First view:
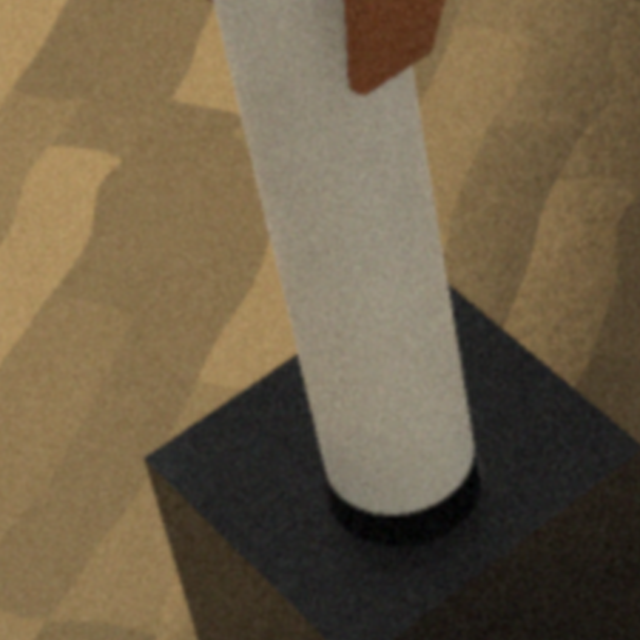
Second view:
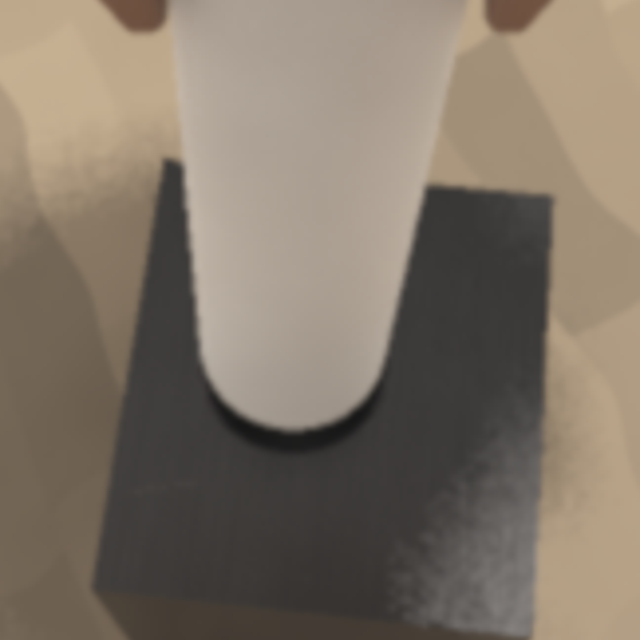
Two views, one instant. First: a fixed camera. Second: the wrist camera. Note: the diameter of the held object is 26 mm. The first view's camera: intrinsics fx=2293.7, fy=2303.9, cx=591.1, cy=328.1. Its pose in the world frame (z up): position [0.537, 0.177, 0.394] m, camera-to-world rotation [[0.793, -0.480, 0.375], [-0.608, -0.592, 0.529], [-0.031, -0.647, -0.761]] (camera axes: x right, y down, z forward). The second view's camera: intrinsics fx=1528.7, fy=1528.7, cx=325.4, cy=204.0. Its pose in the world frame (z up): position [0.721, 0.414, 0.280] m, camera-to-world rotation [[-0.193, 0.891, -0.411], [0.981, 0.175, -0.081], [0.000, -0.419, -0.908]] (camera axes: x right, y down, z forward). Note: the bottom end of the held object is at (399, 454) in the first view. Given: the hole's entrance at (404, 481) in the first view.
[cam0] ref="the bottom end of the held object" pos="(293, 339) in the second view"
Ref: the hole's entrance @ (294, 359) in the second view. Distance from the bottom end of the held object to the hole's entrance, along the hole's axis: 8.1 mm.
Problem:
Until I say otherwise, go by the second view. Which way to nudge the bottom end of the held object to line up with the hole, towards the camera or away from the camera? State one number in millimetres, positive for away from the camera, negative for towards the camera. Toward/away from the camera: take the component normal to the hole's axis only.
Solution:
-0.2
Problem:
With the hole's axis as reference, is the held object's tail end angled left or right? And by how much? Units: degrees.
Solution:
2° right
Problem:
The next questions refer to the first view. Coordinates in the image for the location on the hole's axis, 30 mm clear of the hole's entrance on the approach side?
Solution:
(387, 373)
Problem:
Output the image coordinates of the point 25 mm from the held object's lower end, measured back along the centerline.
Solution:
(380, 359)
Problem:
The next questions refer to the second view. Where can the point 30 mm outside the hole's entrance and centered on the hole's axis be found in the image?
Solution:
(289, 282)
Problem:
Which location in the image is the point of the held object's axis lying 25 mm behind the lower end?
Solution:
(298, 271)
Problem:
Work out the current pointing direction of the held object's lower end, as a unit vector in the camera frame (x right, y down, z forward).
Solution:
[-0.04, 0.42, 0.91]
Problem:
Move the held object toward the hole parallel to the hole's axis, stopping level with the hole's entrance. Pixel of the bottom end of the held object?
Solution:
(294, 358)
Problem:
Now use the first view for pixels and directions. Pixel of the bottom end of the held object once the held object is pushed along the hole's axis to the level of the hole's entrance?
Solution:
(403, 482)
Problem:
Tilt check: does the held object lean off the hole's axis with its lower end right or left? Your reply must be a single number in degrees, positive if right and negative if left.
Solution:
2
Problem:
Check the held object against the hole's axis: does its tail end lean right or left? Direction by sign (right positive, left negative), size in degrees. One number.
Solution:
-2
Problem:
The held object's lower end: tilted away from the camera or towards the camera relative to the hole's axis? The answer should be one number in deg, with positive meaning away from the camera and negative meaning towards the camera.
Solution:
-2
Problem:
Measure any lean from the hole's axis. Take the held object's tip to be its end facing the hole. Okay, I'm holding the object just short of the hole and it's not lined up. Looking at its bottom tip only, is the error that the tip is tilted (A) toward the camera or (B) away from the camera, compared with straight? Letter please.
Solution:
A
